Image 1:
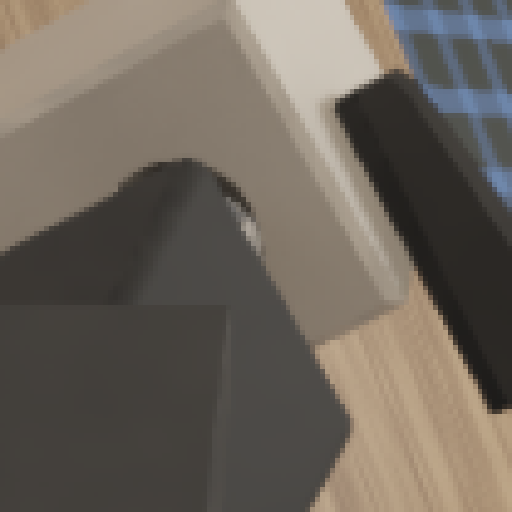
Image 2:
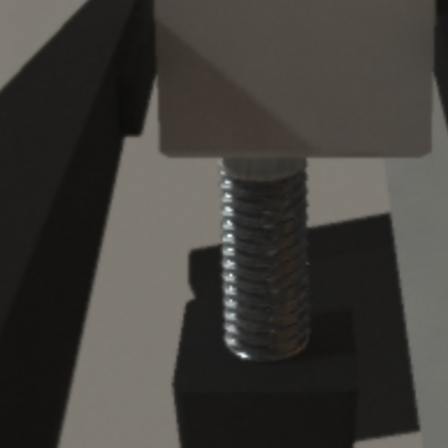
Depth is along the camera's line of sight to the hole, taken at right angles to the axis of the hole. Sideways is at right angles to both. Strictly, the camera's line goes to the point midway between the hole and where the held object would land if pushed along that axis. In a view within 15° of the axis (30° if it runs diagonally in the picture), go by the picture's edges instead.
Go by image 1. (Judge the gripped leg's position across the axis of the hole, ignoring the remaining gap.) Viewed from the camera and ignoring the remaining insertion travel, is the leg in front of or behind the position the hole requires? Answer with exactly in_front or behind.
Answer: in_front
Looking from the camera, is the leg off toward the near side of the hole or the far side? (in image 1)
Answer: Near side
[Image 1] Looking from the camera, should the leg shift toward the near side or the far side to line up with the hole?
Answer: Far side
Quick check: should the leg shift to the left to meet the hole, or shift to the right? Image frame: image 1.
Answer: It should shift to the left.
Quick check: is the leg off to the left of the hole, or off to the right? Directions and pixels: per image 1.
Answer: It's off to the right.
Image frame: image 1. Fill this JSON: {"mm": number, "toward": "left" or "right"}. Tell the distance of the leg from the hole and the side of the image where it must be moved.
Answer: {"mm": 1.5, "toward": "left"}
